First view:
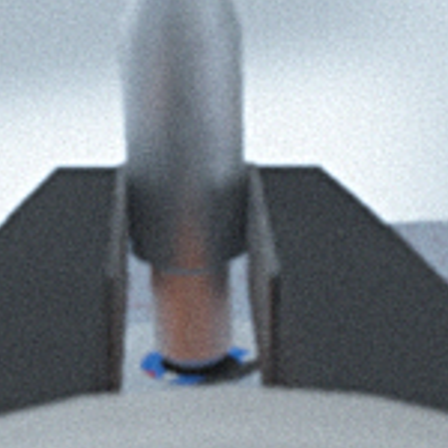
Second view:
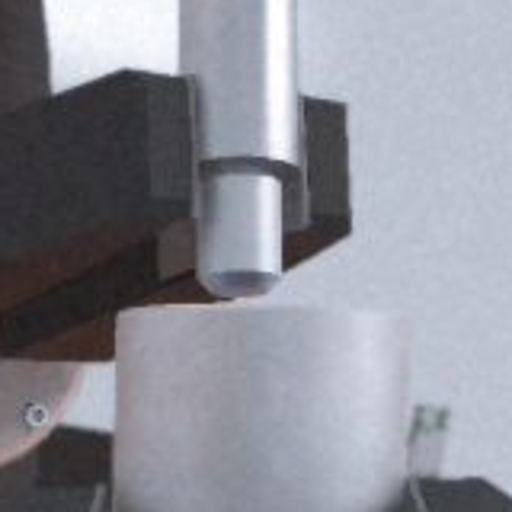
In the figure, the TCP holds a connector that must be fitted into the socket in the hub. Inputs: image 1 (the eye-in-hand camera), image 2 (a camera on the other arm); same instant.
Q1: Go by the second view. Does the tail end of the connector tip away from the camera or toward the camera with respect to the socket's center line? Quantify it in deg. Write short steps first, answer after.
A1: Tip at (239, 291)
30 mm back along its center line: (237, 39)
If it were straight, that would be at (246, 31)
The difference has a component of 7.1 px away from the camera
At about 2.43 px/mm, that's 7.1 / 2.43 = 2.9 mm
Its tail end leans asin(2.9 / 30) = 6° that way, so its tip points toward the camera
Answer: away, 6°
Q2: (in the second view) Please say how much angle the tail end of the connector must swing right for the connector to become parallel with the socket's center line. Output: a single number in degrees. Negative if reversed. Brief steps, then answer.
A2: Tip at (239, 291)
30 mm back along its center line: (237, 39)
If it were straight, that would be at (246, 31)
The difference has a component of 8.4 px left
At about 8.56 px/mm, that's 8.4 / 8.56 = 1.0 mm
Its tail end leans asin(1.0 / 30) = 2° that way, so its tip points right
Answer: 2
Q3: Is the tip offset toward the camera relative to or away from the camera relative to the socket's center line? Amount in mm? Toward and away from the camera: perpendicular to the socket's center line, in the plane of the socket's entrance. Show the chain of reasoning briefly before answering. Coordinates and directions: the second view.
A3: The second view: tip at (239, 291), socket at (257, 317)
The first view: tip at (194, 353), socket at (199, 363)
Let g be the gap along the axis, d the offset away from the second view's camera, and s the offset to the right in the second view
s ≈ -2.1 mm
In the second view it looks 2.9 mm out along the axis: 1.0 g - 0.08 d = 2.9
In the first view it looks -0.7 mm across the axis (right is positive): -0.53 d - 0.85 s = -0.7
Solving: g = 3.3 mm, d = 4.7 mm
Answer: away, 4.7 mm
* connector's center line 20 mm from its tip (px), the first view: (187, 199)
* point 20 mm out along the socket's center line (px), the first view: (197, 210)
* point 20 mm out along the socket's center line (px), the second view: (261, 138)
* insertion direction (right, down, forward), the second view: [-0.02, 1.00, 0.06]
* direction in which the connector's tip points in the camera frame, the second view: [0.01, 1.00, -0.04]
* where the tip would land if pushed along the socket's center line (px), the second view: (239, 319)
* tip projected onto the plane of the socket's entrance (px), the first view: (194, 378)
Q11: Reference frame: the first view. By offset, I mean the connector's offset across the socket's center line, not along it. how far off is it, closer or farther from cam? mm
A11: closer, 5.0 mm
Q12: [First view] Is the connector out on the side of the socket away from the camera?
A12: No
